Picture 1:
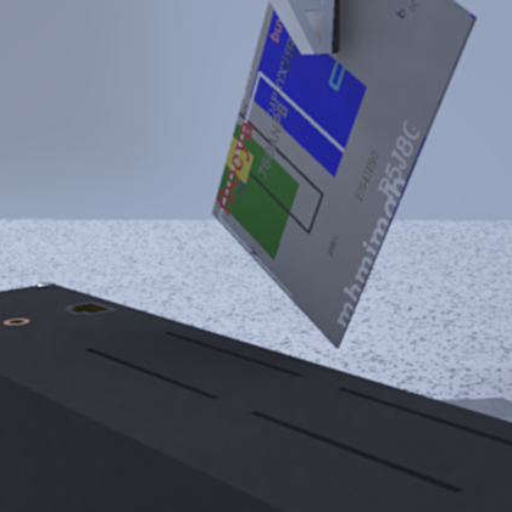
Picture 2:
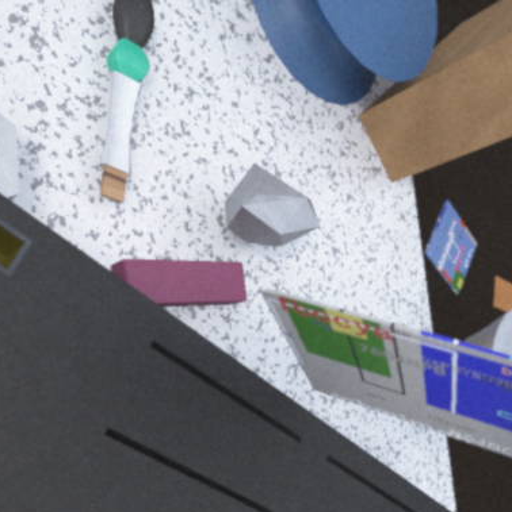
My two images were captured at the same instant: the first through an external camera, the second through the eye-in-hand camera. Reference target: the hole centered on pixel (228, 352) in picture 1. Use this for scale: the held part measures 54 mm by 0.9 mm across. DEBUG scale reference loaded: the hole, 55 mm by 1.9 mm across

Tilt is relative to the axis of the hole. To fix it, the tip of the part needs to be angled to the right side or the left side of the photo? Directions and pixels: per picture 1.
It needs to be angled to the right side.
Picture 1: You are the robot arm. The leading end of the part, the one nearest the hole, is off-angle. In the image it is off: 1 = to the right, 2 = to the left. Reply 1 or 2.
2
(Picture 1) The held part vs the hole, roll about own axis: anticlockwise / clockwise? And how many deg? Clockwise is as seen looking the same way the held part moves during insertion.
0°
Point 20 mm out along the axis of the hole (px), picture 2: x=280, y=395
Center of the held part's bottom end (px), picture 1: x=272, y=278
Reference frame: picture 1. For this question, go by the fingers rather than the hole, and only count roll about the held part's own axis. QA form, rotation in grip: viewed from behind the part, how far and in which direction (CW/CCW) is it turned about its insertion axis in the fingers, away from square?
19° CCW
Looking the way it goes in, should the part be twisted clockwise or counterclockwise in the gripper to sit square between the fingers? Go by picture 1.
It should be twisted clockwise in the gripper.
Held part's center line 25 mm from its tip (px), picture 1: x=298, y=198
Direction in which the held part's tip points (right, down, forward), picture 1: [-0.22, 0.70, 0.68]
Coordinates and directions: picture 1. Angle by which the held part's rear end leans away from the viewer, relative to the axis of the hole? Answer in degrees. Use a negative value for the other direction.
-28
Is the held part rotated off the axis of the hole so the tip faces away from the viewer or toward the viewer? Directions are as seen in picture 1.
Away
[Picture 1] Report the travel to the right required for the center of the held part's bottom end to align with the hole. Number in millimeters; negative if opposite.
-11.2
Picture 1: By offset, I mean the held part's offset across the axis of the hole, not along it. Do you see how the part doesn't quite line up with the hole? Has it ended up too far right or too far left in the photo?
It's ended up too far right.
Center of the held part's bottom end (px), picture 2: x=290, y=346
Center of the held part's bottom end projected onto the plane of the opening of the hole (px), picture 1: x=273, y=341
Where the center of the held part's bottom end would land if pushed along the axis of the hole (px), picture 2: x=253, y=351
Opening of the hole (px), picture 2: x=234, y=397
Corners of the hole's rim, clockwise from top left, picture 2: x=154, y=340, x=301, y=436, x=299, y=442, x=151, y=347
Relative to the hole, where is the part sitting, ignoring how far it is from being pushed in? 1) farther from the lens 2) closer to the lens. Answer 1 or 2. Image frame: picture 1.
1
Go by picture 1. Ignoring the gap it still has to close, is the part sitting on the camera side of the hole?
No
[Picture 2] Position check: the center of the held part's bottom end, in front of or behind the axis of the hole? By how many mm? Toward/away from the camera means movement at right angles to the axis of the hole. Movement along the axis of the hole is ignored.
7.9 mm behind
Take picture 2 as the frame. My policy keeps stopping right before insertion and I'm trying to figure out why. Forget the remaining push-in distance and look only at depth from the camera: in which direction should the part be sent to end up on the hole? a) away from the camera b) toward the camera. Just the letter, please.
b
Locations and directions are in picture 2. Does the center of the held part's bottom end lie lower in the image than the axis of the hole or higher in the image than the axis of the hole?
Higher
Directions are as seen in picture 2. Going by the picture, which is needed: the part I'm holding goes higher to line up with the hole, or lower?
lower
